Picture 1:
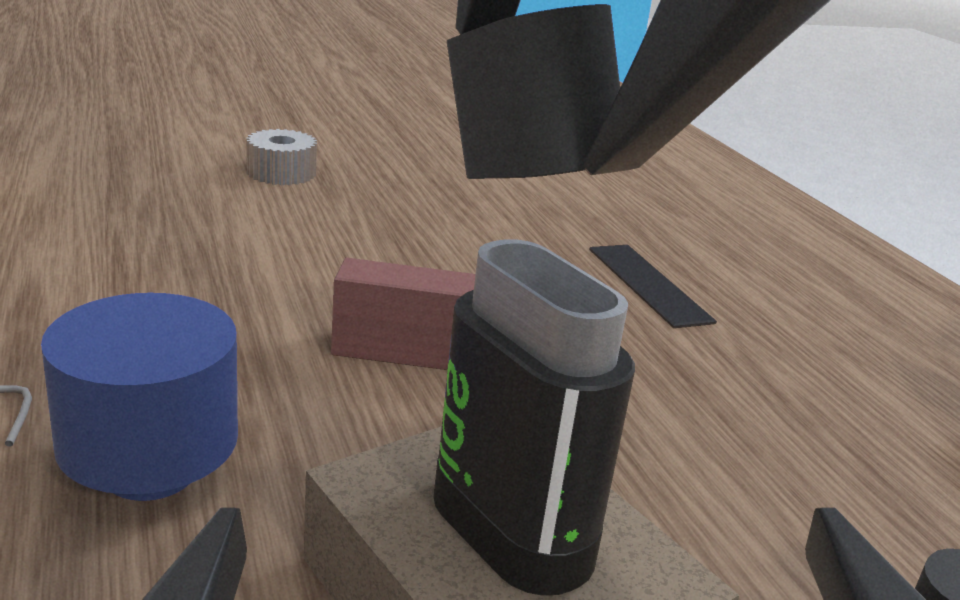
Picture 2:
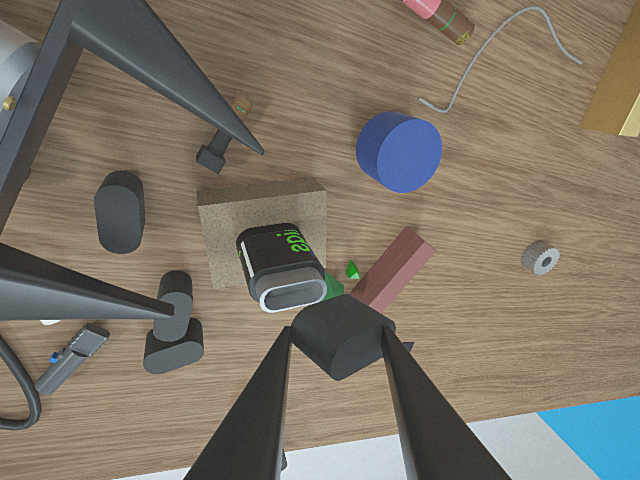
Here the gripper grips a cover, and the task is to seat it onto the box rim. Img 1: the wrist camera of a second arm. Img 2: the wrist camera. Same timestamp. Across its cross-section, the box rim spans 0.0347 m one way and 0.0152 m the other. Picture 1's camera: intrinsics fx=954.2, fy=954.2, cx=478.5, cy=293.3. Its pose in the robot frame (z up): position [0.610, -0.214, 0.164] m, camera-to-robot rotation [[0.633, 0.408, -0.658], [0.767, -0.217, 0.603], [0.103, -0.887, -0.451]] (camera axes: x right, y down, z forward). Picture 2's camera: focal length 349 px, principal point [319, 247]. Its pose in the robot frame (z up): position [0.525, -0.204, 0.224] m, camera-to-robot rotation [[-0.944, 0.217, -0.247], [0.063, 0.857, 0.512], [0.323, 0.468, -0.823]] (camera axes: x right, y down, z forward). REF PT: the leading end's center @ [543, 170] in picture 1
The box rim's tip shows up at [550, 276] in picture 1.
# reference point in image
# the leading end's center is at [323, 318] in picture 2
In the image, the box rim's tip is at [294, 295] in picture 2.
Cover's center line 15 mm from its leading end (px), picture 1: [532, 89]
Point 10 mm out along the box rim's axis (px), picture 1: [557, 227]
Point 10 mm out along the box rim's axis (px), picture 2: [299, 308]
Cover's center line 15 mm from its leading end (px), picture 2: [346, 334]
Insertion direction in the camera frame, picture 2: [-0.32, -0.47, 0.82]
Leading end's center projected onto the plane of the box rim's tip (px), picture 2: [312, 296]
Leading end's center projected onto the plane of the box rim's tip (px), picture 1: [531, 254]
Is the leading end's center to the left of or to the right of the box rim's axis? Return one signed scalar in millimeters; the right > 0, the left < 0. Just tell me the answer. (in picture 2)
7.9
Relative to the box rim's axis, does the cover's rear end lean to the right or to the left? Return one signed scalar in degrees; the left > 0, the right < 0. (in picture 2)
-21
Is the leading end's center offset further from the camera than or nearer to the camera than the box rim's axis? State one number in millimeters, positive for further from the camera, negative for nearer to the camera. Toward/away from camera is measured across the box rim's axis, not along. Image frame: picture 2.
5.8
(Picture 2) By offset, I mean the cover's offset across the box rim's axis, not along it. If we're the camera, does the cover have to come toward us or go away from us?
toward us
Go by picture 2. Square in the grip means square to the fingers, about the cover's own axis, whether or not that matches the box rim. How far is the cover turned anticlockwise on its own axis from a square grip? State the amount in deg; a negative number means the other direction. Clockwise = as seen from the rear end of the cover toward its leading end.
-10
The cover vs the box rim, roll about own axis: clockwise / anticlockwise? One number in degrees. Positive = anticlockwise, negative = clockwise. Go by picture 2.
-11
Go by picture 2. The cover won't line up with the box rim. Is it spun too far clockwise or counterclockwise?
It's spun 11° too far clockwise.
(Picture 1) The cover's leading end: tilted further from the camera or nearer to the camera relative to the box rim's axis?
Nearer
